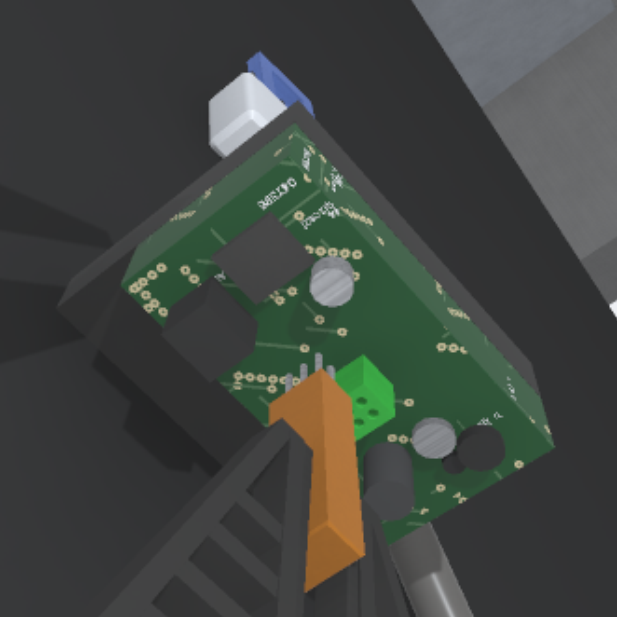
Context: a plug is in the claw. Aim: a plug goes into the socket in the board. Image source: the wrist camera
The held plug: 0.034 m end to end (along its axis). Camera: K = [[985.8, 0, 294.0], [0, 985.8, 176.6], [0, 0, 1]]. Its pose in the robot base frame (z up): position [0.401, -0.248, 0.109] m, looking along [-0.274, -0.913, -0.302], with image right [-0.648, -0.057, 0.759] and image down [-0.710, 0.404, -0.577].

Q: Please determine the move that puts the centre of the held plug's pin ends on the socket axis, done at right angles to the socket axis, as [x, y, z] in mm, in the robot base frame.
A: [-10.0, 0.0, -0.7]
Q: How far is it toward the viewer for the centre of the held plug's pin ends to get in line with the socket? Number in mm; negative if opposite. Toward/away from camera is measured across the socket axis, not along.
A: -8.0
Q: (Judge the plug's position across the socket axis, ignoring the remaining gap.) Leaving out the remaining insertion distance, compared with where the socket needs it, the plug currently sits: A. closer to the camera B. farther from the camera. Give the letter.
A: A
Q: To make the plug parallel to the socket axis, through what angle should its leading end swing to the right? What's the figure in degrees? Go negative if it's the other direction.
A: 3
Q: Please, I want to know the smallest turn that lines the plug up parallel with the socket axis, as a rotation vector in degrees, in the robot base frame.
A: [-3, 0, -1]
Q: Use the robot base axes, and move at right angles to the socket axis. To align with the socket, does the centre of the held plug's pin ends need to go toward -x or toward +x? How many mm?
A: 10.0 mm -x
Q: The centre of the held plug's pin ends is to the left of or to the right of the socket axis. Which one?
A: left
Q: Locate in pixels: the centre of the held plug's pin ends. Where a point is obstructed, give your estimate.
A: (309, 372)
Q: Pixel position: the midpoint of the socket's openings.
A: (352, 417)
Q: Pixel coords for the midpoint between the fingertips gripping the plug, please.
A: (316, 476)
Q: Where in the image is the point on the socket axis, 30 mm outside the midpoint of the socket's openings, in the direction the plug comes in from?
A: (352, 586)
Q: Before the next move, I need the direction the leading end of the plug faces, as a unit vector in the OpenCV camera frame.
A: [0.00, -0.39, 0.92]
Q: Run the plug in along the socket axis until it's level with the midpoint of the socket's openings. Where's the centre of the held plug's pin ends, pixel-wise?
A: (310, 367)
